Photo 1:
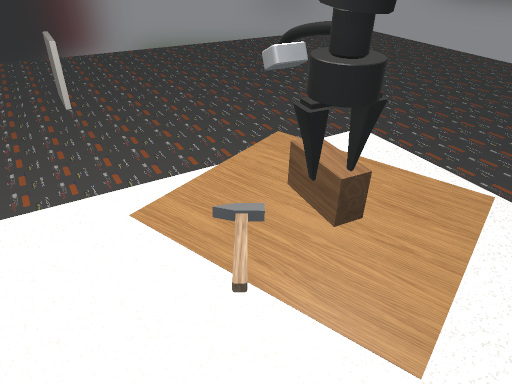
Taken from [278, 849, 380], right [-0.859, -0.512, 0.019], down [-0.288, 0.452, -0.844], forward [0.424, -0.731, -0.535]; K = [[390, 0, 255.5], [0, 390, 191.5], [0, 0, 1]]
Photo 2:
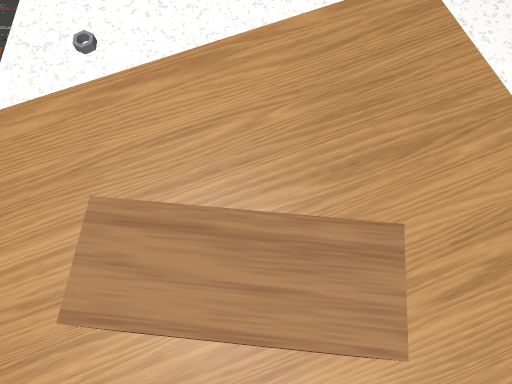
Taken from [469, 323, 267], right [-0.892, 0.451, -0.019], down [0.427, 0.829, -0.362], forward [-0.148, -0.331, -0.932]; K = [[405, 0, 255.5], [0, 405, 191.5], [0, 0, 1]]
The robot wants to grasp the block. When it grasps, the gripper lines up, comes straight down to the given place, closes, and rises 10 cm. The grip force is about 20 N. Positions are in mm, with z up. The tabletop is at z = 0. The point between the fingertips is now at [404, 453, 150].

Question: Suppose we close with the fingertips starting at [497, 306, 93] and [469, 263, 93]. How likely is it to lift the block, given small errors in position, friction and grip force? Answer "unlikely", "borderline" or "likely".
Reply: unlikely
